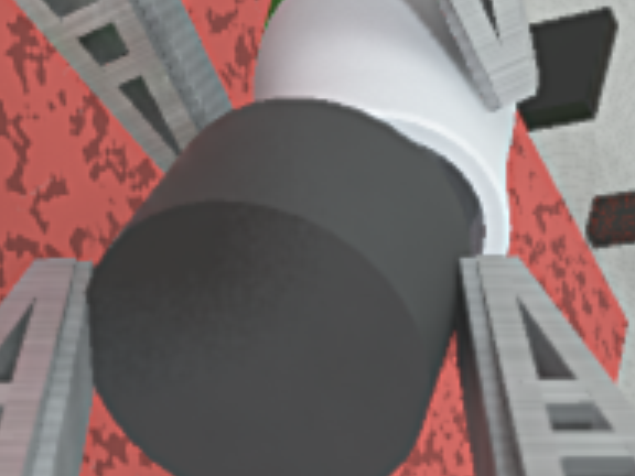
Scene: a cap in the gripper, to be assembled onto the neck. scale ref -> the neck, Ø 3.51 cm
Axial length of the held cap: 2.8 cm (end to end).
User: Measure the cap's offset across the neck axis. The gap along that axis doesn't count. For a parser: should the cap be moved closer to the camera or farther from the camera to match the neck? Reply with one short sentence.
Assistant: It should be moved farther from the camera.
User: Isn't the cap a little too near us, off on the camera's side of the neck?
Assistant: Yes
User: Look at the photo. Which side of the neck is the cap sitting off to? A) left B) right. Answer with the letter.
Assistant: A
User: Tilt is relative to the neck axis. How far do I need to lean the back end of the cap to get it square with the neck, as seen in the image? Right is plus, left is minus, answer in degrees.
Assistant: 11°
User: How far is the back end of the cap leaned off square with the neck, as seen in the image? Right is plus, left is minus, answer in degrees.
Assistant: -11°
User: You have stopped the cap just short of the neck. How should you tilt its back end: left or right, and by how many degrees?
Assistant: Right, 11°
